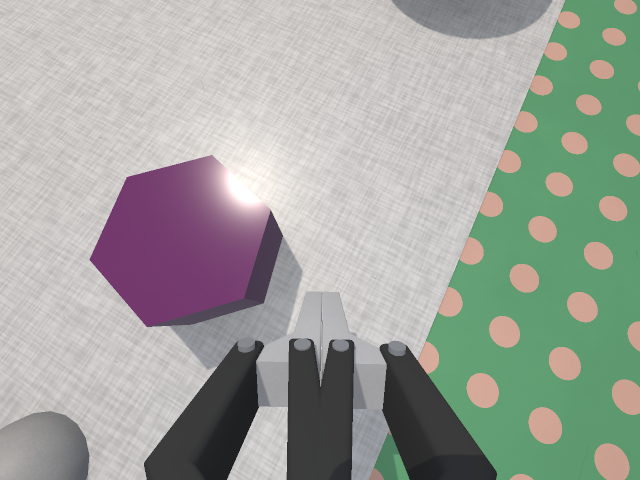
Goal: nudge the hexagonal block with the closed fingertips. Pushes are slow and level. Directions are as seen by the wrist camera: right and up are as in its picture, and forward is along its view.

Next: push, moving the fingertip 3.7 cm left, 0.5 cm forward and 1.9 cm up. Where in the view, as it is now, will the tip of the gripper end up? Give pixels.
(233, 259)

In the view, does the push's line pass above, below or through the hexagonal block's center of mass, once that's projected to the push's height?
Through it

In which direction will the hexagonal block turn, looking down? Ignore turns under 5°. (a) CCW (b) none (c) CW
b
